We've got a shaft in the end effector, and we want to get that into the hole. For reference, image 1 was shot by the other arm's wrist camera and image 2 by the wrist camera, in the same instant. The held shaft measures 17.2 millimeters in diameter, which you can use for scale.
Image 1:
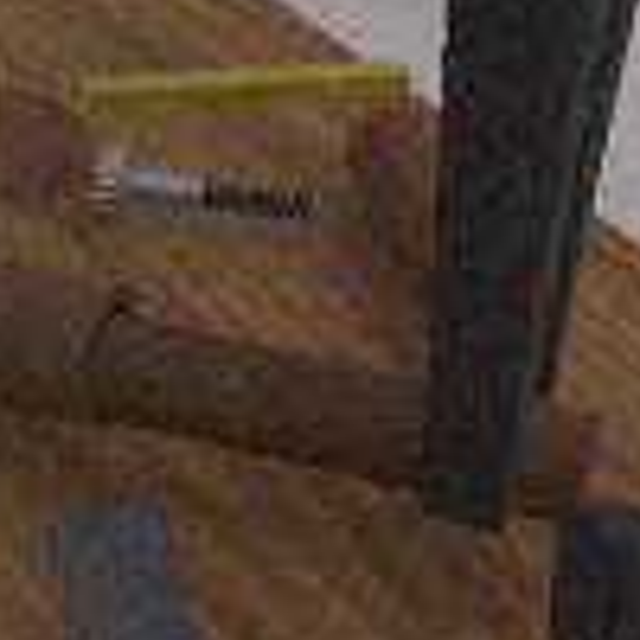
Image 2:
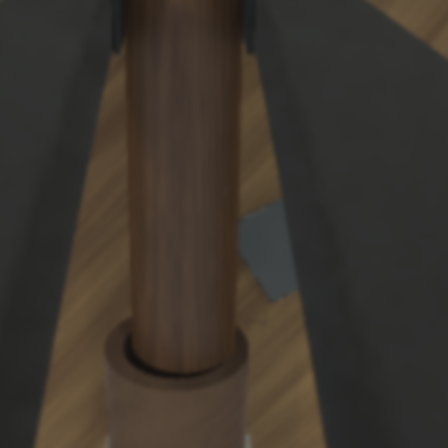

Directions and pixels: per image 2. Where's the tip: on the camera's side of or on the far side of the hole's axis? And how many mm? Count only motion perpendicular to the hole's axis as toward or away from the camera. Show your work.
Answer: Image 2: tip at [184, 341], hole at [176, 346]
Image 1: tip at [109, 366], hole at [111, 355]
Let g be the gap along the axis, d the offset away from image 2's camera, and s the offset to the right in image 2
s ≈ 1.3 mm
In image 2 it looks 0.8 mm out along the axis: 0.81 g + 0.59 d = 0.8
In image 1 it looks 1.7 mm across the axis (down is positive): 0.79 d + 0.61 s = 1.7
Solving: g = 0.2 mm, d = 1.1 mm
=> far side, 1.1 mm
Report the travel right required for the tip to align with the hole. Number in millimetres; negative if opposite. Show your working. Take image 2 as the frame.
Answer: Tip at [184, 341], hole at [176, 346]
Gap along the axis ≈ 0.1 mm
Pushed straight in, it lands at [184, 342]
Its miss has a component of 7.6 px right
Scale that way ≈ 6.01 px/mm
Offset = 7.6 / 6.01 = 1.3 mm
=> -1.3
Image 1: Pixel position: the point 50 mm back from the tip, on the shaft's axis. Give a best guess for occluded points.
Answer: [415, 433]
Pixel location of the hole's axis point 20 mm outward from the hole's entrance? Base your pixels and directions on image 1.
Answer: [229, 381]
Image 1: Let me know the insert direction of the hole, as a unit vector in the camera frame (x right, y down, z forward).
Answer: [-0.92, -0.24, 0.31]
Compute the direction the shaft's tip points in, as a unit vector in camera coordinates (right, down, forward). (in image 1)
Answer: [-0.92, -0.24, 0.31]
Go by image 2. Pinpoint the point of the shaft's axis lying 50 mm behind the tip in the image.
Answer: [183, 62]
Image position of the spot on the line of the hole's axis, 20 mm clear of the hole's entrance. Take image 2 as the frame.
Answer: [175, 244]
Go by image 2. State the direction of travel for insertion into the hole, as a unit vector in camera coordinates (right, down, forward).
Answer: [0.00, 0.96, 0.27]
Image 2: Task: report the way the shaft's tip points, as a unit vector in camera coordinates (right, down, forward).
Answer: [0.00, 0.96, 0.27]
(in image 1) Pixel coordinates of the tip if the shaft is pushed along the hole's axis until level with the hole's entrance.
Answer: [108, 366]
